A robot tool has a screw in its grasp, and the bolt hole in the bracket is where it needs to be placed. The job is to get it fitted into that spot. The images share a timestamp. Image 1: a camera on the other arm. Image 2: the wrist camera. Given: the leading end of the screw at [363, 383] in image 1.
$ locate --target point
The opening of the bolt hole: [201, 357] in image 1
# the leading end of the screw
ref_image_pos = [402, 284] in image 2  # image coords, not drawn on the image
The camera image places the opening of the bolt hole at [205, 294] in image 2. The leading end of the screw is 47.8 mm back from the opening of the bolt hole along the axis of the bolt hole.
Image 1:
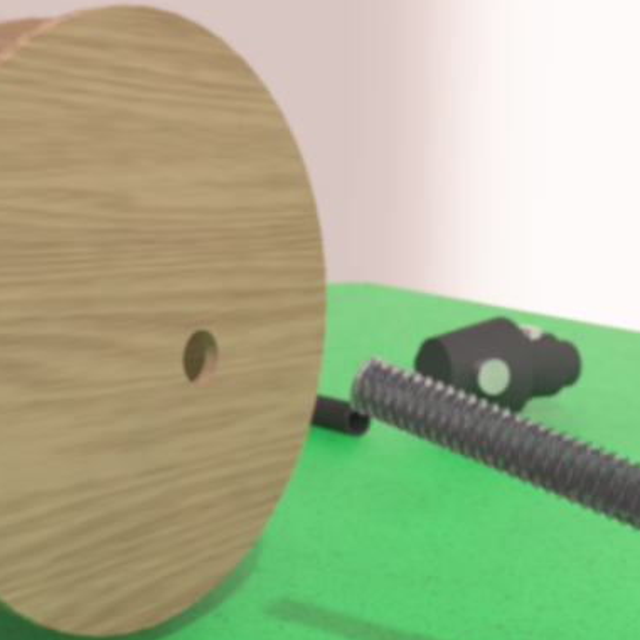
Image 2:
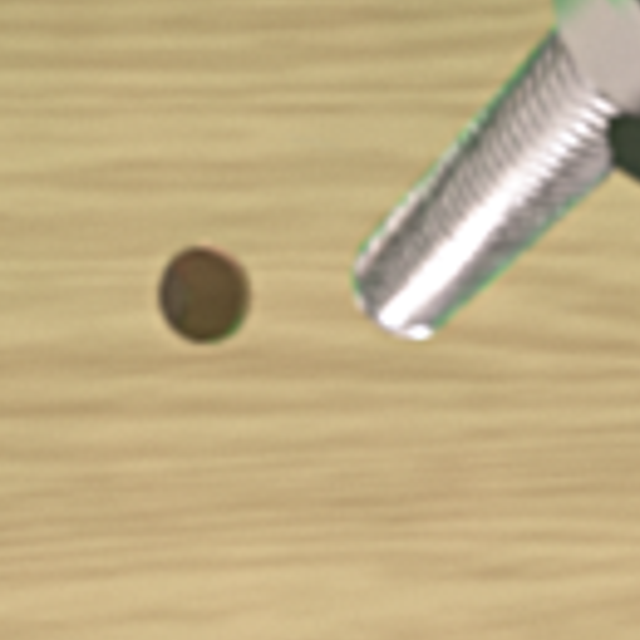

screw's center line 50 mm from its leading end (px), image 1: [607, 483]
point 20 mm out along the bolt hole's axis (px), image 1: [271, 364]
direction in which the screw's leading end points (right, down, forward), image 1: [-0.77, -0.33, 0.55]
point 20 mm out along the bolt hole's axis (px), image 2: [255, 293]
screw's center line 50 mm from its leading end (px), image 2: [575, 109]
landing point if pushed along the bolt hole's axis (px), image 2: [256, 288]
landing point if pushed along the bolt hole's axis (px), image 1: [181, 363]

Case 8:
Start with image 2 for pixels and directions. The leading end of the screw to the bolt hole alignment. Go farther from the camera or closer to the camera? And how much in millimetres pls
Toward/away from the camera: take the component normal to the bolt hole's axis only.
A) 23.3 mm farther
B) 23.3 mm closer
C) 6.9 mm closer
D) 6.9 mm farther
C

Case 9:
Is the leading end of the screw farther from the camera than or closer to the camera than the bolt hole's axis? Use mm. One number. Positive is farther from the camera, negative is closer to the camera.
6.9

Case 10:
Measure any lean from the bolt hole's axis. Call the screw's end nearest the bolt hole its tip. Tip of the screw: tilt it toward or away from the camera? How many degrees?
Toward, 5°

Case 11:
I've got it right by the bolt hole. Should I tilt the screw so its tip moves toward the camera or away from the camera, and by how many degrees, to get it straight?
Tip toward the camera, 5°

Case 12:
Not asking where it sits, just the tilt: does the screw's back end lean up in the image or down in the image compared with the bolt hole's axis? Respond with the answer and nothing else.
up

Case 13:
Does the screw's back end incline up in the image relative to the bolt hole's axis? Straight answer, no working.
yes
